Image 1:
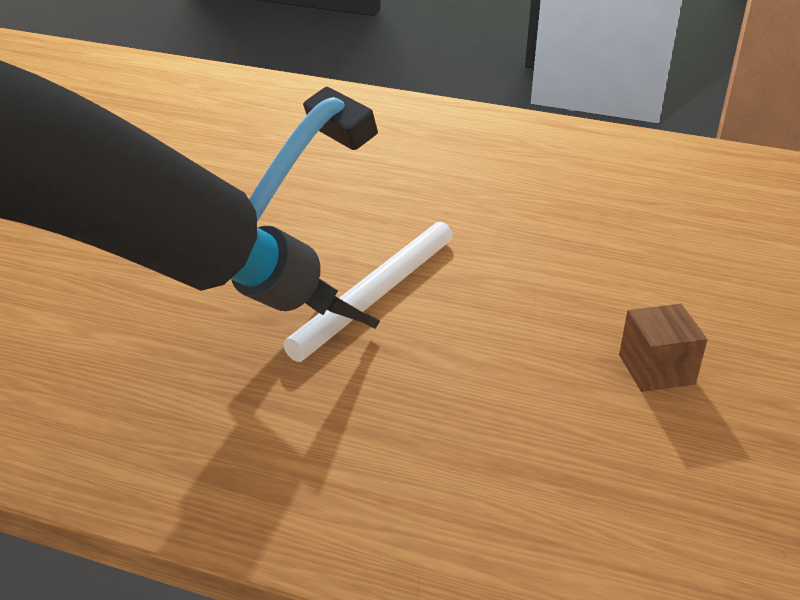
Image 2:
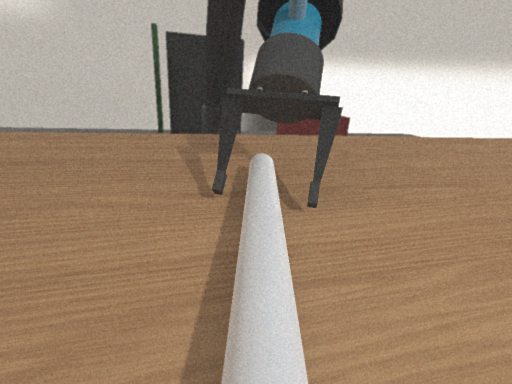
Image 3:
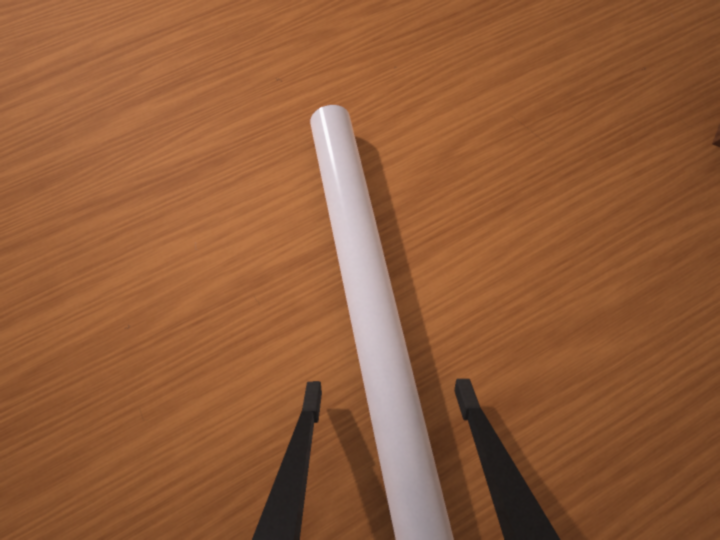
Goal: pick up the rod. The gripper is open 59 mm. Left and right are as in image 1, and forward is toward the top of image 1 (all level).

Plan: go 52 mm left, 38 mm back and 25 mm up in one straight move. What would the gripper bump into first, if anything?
Nothing
